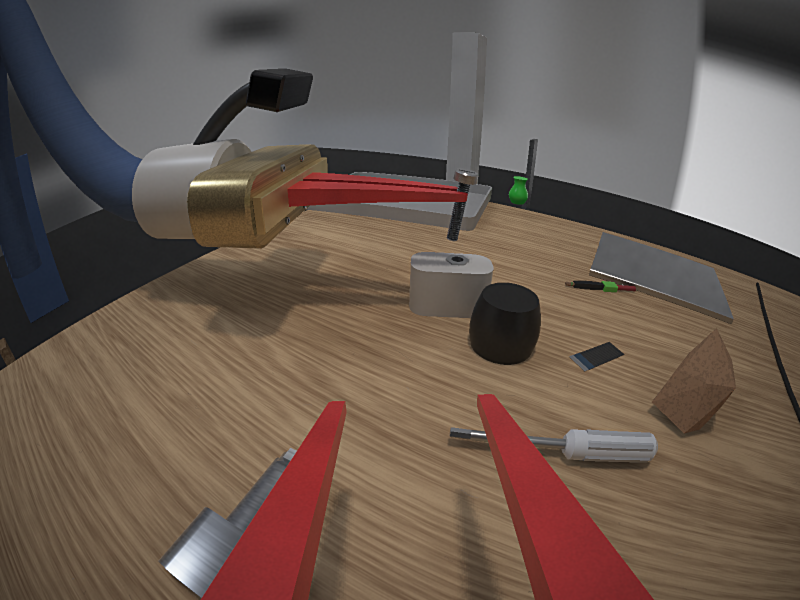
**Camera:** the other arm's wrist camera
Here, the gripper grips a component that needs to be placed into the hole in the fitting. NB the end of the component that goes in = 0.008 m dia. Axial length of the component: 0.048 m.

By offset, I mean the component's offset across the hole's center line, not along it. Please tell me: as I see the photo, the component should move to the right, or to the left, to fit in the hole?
To the right

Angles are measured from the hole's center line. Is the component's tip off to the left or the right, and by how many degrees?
The left, 7.6°

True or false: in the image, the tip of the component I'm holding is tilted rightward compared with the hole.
False

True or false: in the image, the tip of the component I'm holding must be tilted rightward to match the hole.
True

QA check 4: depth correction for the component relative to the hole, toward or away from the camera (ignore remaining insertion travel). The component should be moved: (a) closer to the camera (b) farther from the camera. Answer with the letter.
b

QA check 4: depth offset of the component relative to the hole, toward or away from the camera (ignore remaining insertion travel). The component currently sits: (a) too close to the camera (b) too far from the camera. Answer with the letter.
a
